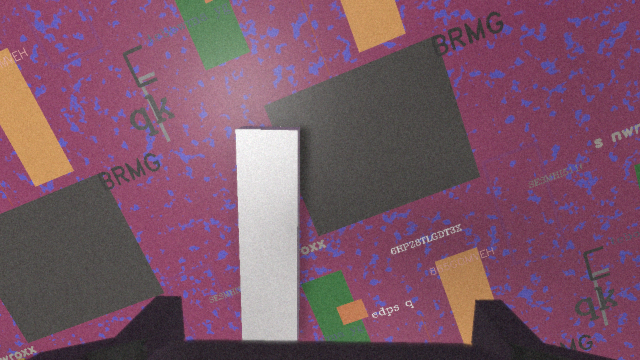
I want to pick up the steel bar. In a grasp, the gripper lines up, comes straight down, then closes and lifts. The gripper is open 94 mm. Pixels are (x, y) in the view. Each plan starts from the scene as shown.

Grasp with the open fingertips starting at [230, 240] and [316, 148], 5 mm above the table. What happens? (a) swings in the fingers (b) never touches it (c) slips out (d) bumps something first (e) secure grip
a

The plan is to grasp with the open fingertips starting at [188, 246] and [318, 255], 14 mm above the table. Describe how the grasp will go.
It's held firmly, and lifts cleanly.

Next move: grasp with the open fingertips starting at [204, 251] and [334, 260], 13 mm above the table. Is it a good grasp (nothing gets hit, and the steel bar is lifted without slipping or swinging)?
Yes.

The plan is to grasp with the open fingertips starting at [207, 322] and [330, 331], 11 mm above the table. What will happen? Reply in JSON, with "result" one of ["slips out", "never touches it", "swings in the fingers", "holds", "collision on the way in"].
{"result": "swings in the fingers"}

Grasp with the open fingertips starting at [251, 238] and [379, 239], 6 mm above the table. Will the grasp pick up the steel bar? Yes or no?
No

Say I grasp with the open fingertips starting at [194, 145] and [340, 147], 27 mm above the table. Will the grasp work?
No
